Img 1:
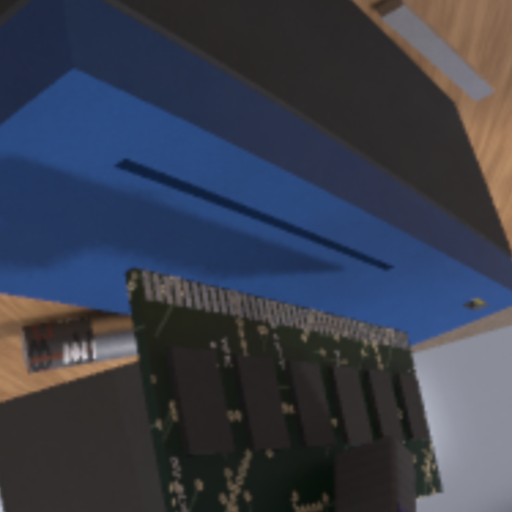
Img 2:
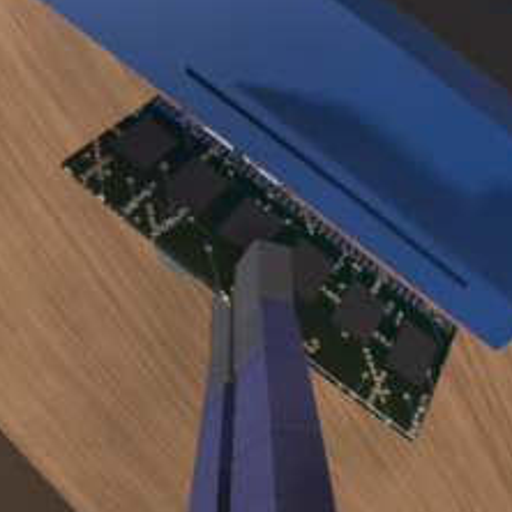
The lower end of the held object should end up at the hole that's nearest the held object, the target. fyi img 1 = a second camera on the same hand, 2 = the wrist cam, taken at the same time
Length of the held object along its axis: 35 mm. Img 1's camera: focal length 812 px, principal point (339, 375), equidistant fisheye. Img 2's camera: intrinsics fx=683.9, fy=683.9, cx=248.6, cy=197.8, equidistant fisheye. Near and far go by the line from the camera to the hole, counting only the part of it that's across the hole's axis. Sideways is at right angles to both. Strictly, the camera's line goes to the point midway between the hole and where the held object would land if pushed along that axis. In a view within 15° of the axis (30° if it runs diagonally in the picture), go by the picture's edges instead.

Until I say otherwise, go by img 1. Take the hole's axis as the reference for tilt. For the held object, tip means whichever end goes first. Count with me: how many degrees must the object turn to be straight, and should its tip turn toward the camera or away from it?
2 degrees, away from the camera.

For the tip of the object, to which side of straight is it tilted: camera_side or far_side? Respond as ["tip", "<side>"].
["tip", "camera_side"]

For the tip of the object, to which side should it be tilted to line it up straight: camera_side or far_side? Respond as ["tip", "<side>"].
["tip", "far_side"]

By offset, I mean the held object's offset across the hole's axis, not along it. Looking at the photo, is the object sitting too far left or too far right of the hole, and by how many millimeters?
Too far left, 1.6 mm

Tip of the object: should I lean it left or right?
Left.

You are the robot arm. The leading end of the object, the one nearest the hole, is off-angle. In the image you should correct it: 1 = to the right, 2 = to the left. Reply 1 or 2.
2
